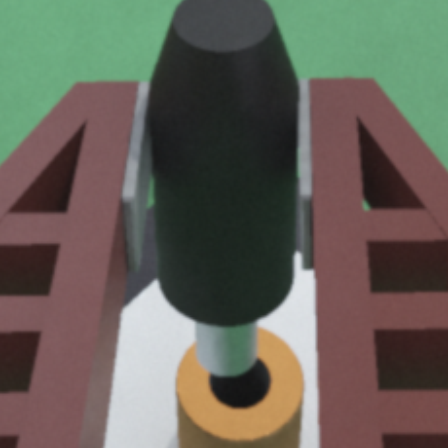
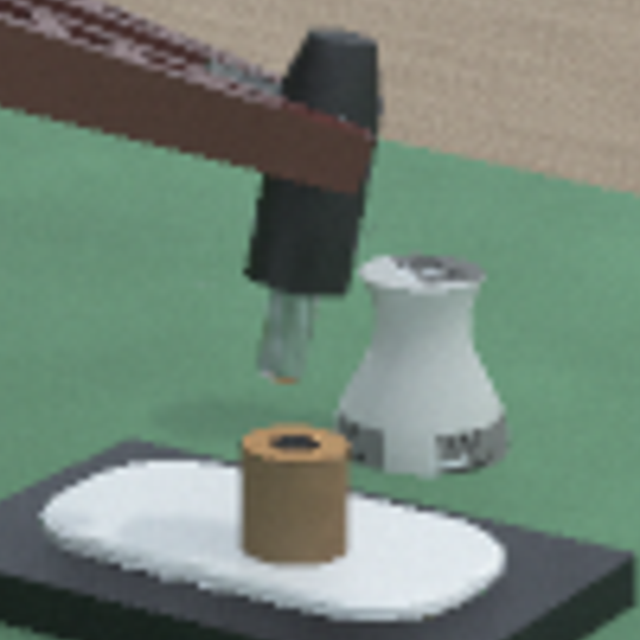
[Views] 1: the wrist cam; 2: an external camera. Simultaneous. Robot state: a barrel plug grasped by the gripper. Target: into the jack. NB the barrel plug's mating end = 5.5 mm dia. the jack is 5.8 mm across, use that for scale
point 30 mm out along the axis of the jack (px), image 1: [242, 196]
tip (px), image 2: [279, 377]
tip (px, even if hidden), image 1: [226, 356]
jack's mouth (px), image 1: [239, 380]
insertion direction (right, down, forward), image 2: [0.01, 0.98, 0.17]
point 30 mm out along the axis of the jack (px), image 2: [296, 179]
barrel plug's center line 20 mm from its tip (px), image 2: [311, 203]
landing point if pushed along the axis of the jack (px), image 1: [226, 395]

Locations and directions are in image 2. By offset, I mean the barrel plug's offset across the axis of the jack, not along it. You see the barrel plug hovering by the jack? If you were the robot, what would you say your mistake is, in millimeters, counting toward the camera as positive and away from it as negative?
-1 mm

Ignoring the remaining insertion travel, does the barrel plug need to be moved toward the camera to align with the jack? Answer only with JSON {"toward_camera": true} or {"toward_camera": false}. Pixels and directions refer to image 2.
{"toward_camera": true}

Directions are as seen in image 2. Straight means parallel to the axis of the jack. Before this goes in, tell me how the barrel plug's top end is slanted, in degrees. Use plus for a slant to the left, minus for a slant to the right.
-10°

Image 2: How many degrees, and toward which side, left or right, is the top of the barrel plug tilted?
10 degrees, right

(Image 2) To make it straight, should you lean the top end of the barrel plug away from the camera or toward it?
toward
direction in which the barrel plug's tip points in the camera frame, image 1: [0.01, 0.81, 0.59]
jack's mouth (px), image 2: [294, 443]
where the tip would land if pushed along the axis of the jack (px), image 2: [278, 440]
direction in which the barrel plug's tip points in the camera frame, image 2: [-0.16, 0.98, 0.15]
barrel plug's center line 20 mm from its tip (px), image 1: [225, 197]

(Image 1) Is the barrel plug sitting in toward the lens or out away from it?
in

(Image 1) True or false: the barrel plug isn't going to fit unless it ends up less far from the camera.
False
